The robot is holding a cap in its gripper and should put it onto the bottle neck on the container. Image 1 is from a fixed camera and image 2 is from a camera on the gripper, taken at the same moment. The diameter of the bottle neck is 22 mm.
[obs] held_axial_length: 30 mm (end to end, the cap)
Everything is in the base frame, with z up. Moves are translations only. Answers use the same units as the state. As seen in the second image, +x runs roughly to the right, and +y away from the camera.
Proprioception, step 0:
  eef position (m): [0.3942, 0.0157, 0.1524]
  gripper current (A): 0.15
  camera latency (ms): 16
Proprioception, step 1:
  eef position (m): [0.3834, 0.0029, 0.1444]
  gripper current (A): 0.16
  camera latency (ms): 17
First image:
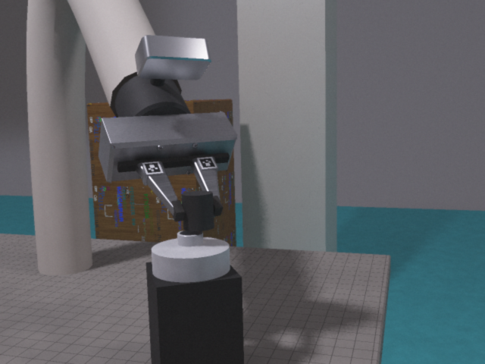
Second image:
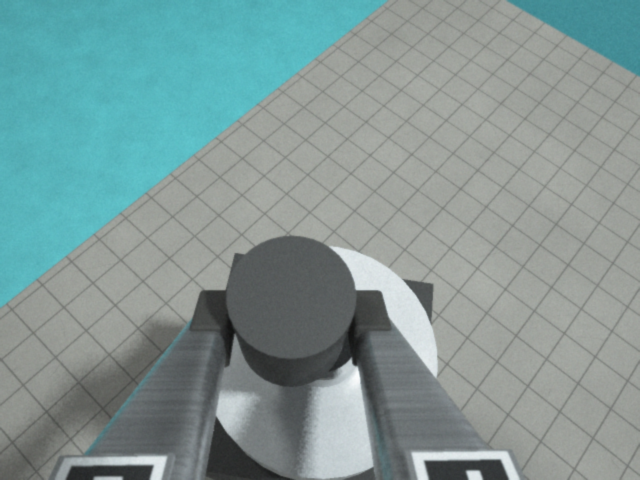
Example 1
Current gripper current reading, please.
0.16 A
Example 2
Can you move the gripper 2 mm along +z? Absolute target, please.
[0.3834, 0.0029, 0.1464]
